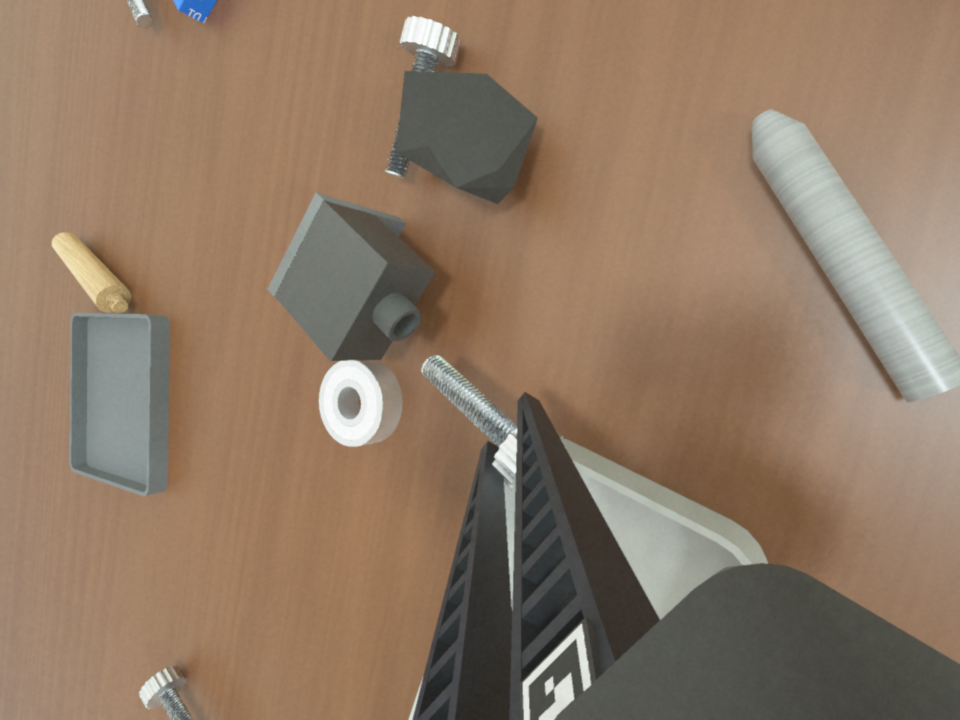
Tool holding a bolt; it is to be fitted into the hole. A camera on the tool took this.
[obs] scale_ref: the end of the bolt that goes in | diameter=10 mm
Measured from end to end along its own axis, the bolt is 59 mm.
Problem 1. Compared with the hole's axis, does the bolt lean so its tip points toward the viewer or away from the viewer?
away

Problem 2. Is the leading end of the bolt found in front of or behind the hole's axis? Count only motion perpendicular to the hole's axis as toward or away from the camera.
behind
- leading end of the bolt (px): [431, 365]
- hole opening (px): [405, 325]
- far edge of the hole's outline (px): [410, 331]
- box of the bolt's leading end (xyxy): [421, 354, 441, 375]
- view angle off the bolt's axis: 52°
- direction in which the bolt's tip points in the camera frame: [-0.63, -0.53, 0.57]
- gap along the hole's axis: 16.2 mm
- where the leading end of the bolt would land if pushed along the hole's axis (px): [405, 338]
